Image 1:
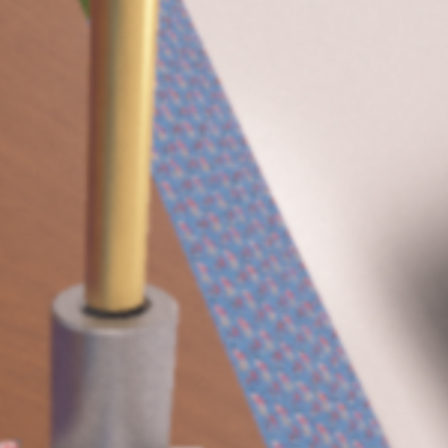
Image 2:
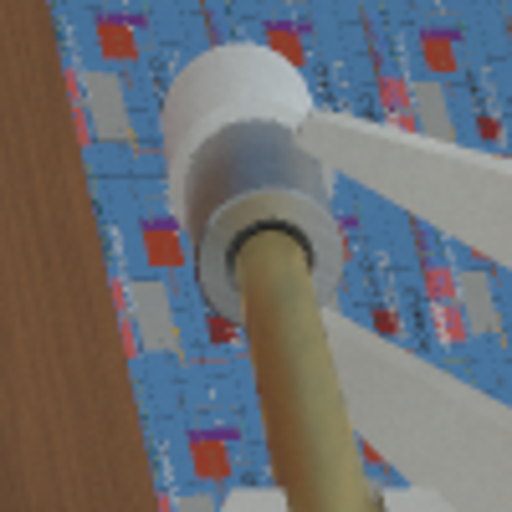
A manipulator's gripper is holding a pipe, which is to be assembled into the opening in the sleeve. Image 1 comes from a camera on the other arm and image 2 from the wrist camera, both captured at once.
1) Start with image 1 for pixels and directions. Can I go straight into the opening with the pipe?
Yes. It's lined up and straight, so slide it straight in.
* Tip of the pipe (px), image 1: (113, 297)
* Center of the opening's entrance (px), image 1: (113, 304)
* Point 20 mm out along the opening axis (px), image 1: (120, 107)
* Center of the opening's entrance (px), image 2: (269, 262)
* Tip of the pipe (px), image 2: (270, 265)
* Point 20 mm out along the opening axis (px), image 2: (287, 342)
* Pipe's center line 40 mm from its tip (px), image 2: (311, 444)
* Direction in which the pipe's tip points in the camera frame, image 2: [0.06, -0.49, 0.87]
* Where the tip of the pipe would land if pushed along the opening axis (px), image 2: (269, 262)
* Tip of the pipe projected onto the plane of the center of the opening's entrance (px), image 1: (113, 304)
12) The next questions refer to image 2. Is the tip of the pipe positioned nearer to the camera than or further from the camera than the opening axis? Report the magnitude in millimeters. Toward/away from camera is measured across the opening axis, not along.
0.0 mm
